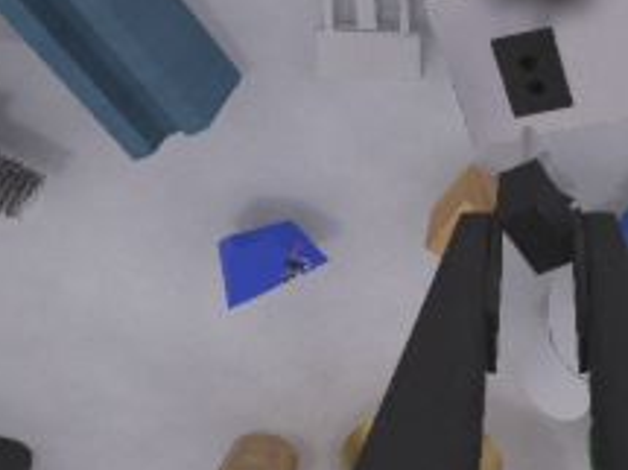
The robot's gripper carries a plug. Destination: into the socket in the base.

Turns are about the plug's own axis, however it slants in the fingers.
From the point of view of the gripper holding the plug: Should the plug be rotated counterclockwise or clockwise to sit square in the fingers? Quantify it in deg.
clockwise, 28 degrees

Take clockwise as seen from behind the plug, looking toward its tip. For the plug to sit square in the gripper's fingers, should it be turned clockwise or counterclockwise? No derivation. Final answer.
clockwise

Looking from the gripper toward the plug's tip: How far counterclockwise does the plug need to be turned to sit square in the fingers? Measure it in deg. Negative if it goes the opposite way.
-28

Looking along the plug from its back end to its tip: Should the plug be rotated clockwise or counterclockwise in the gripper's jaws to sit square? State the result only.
clockwise
